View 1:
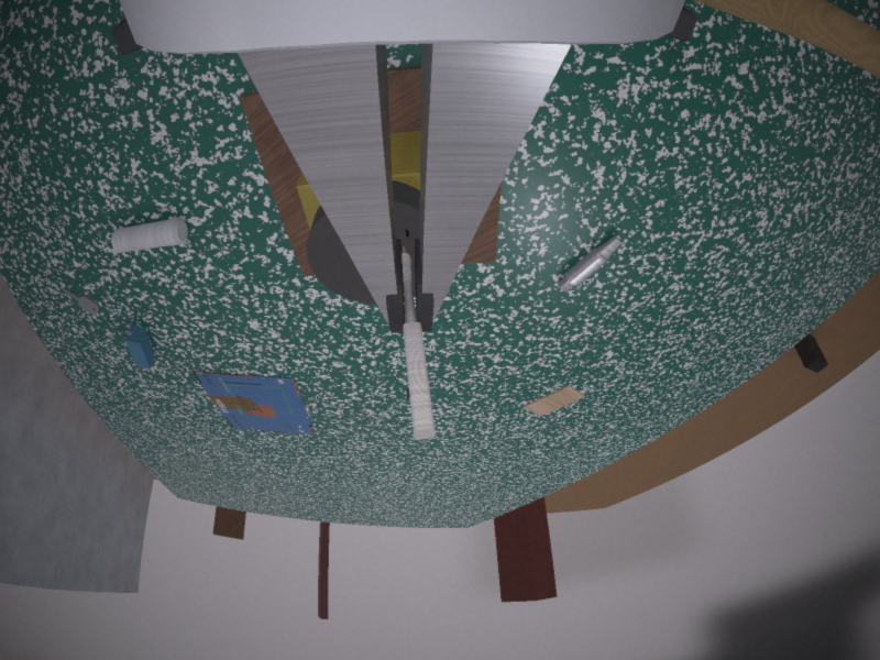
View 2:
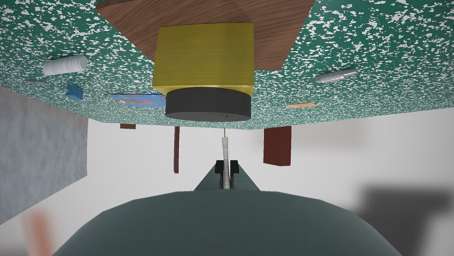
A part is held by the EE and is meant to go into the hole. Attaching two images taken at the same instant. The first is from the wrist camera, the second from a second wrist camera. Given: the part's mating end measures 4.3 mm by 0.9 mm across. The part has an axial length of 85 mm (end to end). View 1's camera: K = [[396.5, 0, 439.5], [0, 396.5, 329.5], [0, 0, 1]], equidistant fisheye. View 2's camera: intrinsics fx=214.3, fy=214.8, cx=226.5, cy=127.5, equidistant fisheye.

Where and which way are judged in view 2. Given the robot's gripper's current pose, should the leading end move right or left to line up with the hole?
right
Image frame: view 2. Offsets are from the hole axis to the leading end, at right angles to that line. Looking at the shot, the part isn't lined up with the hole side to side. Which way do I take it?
Right
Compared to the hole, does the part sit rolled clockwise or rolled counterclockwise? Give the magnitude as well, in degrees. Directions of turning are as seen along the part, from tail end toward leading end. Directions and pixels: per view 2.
Hard to tell from this view: somewhere between 19° clockwise and 16° counterclockwise. A closer look or another angle would help.
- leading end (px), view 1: (403, 249)
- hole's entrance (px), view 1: (407, 233)
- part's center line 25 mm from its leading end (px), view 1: (408, 290)
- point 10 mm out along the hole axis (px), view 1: (407, 247)
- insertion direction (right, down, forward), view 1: [-0.05, -0.80, 0.60]
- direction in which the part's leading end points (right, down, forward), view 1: [-0.13, -0.78, 0.61]
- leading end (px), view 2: (224, 128)
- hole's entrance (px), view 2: (226, 116)
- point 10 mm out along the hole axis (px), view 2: (226, 130)
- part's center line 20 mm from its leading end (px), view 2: (225, 156)
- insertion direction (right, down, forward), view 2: [0.03, -1.00, 0.06]
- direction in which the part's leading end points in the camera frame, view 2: [-0.05, -1.00, 0.08]
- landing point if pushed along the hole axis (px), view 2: (224, 116)
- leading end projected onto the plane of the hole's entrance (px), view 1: (404, 236)
